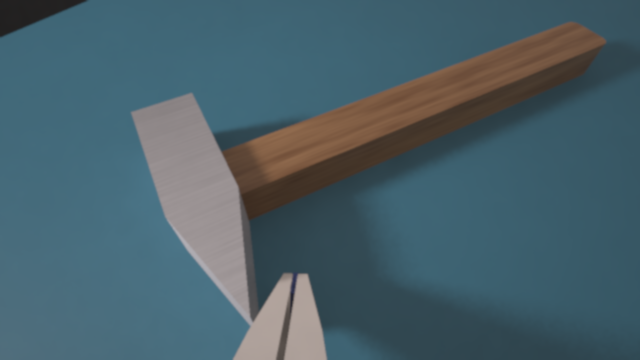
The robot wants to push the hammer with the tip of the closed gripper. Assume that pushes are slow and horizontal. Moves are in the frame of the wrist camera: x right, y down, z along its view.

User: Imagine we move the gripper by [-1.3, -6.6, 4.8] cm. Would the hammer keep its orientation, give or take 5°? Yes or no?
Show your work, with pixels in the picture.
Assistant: The push goes from [295, 290] to [278, 142].
In the picture, it goes mostly up.
The center of mass is at [232, 176].
The push's line passes right of the center of mass.
Pushing up, right of the center of mass, turns it counterclockwise.
Answer: No
